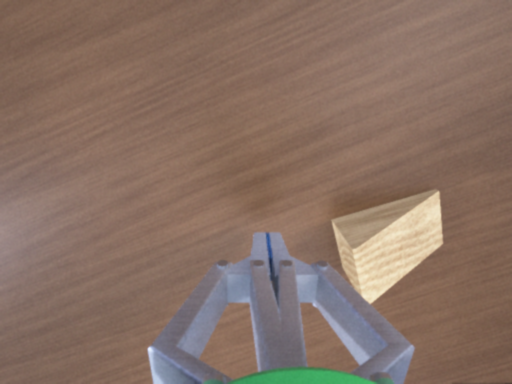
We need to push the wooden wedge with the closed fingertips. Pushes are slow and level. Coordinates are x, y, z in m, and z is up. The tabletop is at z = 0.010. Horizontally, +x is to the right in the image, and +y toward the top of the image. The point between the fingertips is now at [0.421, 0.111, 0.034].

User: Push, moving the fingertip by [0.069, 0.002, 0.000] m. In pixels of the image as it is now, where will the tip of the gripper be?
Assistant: [390, 239]

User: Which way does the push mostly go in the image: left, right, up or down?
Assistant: right

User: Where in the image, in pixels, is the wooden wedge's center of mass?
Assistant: [381, 244]

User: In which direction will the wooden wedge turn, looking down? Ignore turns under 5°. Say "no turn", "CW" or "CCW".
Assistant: CW

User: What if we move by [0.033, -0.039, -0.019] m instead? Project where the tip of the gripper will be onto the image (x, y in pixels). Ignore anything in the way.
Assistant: [312, 278]

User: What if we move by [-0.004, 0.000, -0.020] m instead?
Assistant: [258, 227]
